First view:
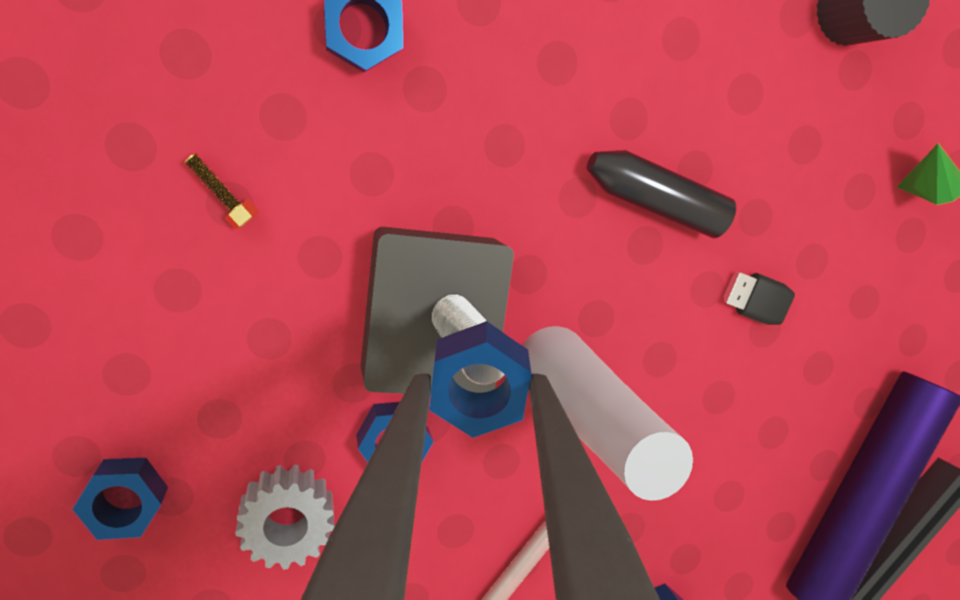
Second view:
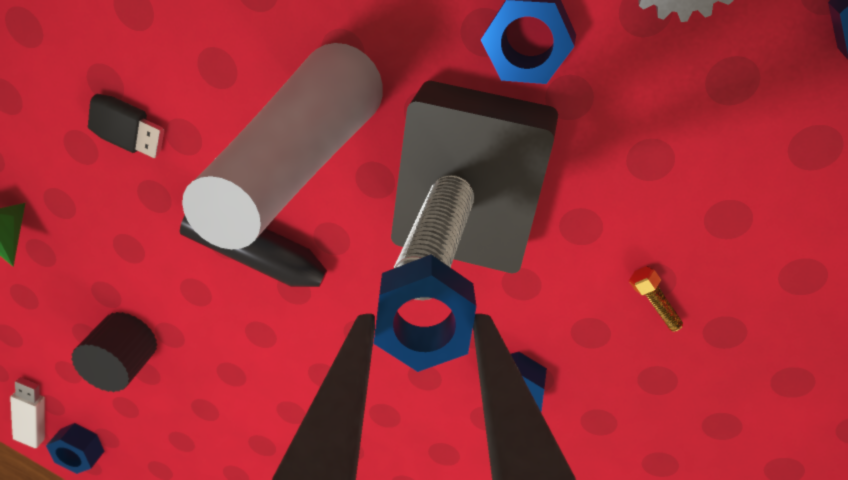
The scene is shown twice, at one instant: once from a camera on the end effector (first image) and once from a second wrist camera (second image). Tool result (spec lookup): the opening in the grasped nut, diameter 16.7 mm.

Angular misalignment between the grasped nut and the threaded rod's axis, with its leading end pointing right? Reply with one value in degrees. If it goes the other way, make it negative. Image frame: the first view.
12.9
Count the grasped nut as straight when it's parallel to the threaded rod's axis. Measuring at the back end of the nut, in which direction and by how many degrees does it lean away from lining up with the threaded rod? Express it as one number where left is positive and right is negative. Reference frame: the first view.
+12.9°
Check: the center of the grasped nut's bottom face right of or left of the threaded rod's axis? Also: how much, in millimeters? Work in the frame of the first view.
Left, 3.9 mm
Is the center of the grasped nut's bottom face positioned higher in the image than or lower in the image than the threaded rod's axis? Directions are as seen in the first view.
Higher
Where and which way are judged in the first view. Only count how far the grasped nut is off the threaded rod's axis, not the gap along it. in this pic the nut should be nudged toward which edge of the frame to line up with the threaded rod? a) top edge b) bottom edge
b
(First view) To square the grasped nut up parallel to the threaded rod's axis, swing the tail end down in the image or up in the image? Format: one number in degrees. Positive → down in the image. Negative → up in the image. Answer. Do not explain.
-9.5
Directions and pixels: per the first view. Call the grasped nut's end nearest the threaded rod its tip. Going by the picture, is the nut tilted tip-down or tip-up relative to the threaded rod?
tip-up
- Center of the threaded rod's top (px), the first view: (486,360)
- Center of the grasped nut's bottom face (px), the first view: (479,367)
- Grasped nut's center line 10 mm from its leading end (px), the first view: (479,384)
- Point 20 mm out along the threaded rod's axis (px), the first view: (503,383)
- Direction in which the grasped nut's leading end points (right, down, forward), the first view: [0.00, -0.39, 0.92]
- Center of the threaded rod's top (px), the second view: (417,280)
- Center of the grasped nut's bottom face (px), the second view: (424,300)
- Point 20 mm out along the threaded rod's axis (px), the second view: (400,322)
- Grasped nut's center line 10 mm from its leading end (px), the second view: (424,318)
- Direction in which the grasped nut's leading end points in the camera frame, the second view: [0.00, -0.39, 0.92]
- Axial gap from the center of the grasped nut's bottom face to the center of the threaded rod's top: 8.0 mm
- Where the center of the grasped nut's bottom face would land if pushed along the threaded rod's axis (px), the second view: (430,284)
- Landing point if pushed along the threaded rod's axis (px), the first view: (473,358)
